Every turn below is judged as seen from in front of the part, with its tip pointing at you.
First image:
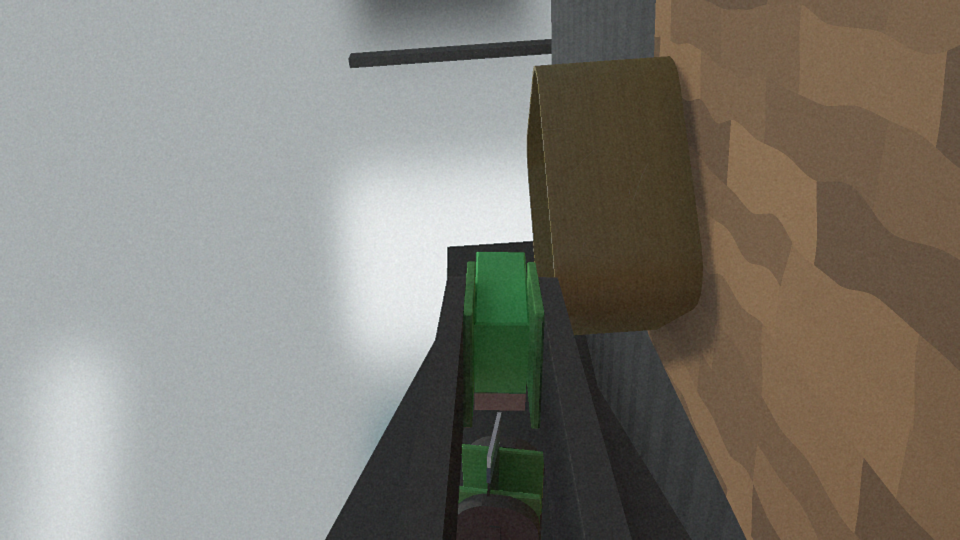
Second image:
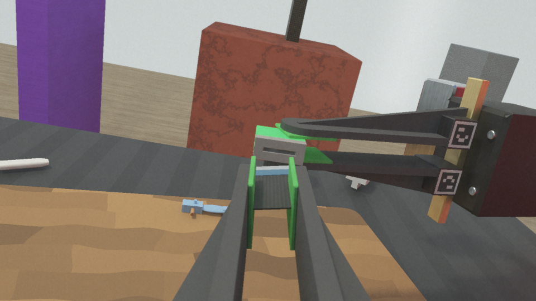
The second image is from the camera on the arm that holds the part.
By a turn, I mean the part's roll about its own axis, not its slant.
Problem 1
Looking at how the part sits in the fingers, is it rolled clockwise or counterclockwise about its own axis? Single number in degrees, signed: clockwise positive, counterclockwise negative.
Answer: 4
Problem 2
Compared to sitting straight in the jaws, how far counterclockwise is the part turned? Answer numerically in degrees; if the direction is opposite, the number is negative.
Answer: -4
